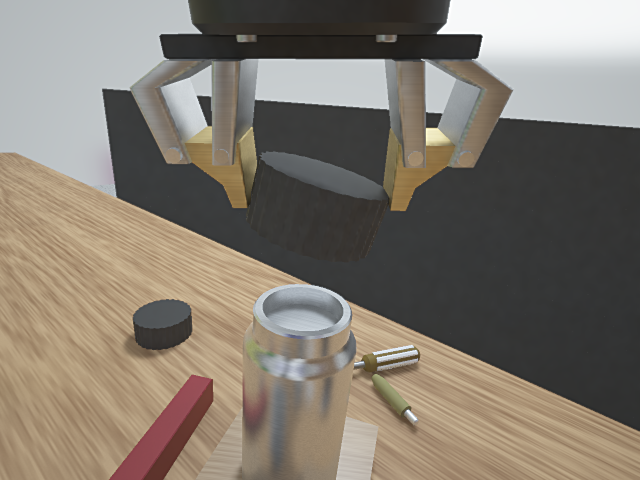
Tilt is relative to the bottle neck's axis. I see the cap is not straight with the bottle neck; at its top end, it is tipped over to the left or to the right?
It is tipped to the right.

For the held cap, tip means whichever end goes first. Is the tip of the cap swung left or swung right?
It's swung left.

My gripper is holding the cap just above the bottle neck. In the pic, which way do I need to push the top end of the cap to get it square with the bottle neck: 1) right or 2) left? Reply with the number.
2

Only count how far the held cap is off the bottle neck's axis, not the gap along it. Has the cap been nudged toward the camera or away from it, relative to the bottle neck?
Toward it

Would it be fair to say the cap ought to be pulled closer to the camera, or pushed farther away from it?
pushed

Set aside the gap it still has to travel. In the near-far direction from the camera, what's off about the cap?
It's too near the camera.

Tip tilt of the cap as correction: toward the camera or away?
As correction, the tip should be tilted 2.2° toward the camera.

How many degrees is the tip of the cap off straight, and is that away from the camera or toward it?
2.2°, away from the camera

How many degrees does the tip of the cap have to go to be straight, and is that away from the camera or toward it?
2.2°, toward the camera
